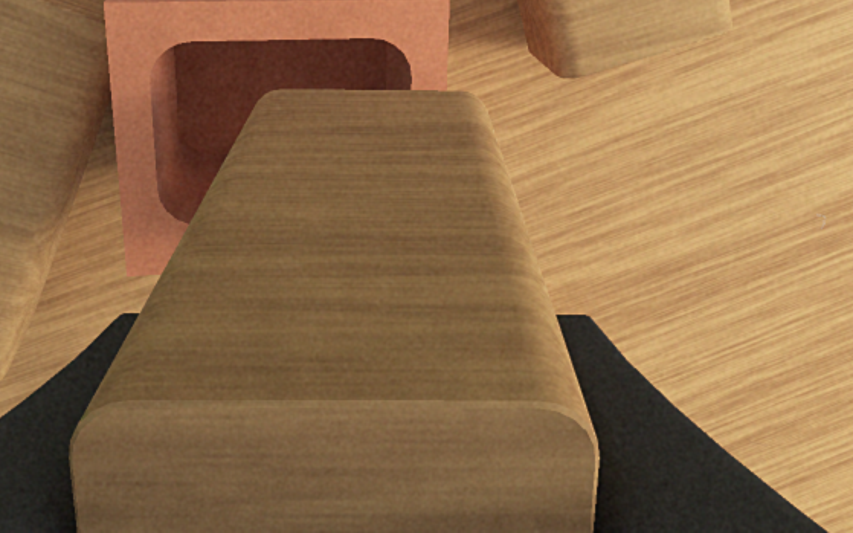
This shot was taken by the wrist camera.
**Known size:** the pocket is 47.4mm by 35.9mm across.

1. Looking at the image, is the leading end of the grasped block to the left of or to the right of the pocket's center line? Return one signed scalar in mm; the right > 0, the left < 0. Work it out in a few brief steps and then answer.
Tip at (371, 170), pocket at (285, 133)
Gap along the axis ≈ 5.9 mm
Pushed straight in, it lands at (367, 158)
Its miss has a component of 77.1 px to the right
Scale that way ≈ 5.32 px/mm
Offset = 77.1 / 5.32 = 14.5 mm
=> 14.5
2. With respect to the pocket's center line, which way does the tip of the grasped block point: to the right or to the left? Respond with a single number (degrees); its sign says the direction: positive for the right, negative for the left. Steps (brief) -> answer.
Tip at (371, 170)
50 mm back along its center line: (358, 318)
If it were straight, that would be at (414, 321)
The difference has a component of 54.6 px to the left
At about 7.88 px/mm, that's 54.6 / 7.88 = 6.9 mm
Its back end leans asin(6.9 / 50) = 8° that way, so its tip points to the right
=> 8
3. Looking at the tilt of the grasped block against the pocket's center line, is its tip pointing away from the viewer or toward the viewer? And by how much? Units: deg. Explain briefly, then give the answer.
If it were straight, the grasped block would be seen about 24° from end-on
It's seen about 22° from end-on
Its back end leans 24 - 22 = 2° toward the viewer, so its tip points away from the viewer
=> away, 2°
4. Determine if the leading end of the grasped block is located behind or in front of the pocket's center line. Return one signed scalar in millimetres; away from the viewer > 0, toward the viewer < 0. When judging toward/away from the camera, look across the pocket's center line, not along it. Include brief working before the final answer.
Tip at (371, 170), pocket at (285, 133)
Gap along the axis ≈ 5.9 mm
Pushed straight in, it lands at (367, 158)
Its miss has a component of 38.8 px away from the viewer
Scale that way ≈ 4.94 px/mm
Offset = 38.8 / 4.94 = 7.9 mm
=> 7.9
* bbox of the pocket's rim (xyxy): [146, 37, 412, 227]
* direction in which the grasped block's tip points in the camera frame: [-0.01, -0.26, 0.96]
